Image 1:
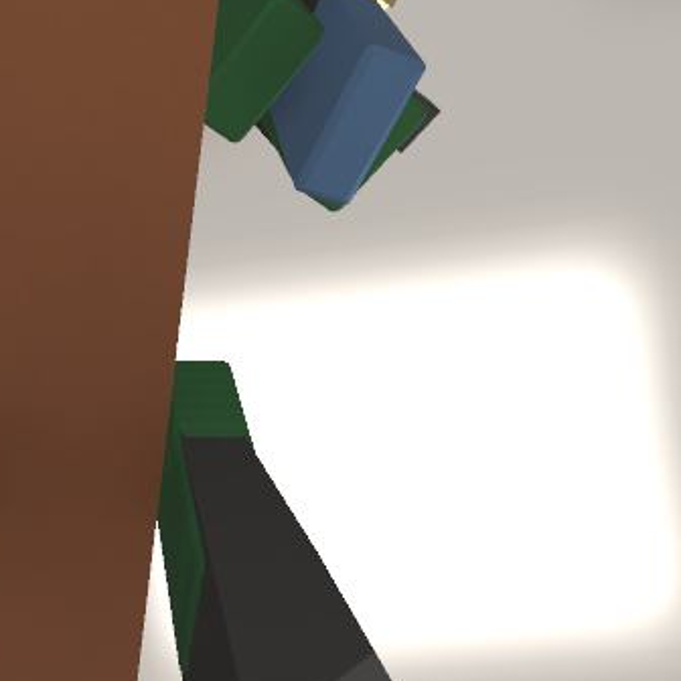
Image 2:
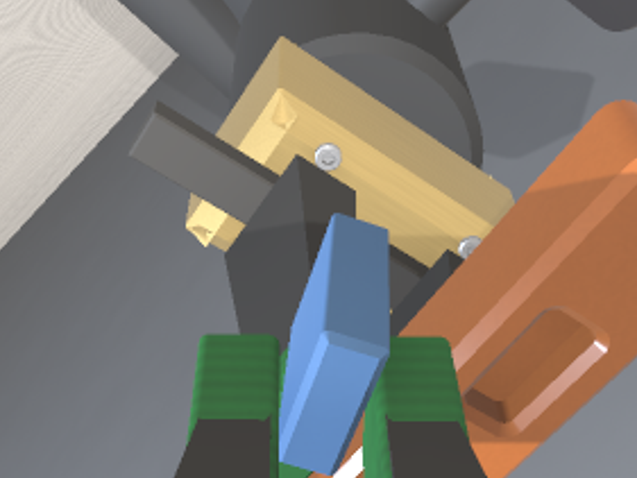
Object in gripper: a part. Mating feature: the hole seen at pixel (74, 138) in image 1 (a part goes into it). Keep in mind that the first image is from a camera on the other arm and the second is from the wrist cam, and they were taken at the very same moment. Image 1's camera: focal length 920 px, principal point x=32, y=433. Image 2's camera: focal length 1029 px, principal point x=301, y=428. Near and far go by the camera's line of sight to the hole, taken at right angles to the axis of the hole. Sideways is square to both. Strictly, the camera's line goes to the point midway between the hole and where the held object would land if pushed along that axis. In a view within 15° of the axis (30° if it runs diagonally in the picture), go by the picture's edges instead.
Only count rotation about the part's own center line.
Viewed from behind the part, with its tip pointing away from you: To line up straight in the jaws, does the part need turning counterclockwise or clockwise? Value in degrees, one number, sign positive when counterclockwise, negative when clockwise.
16
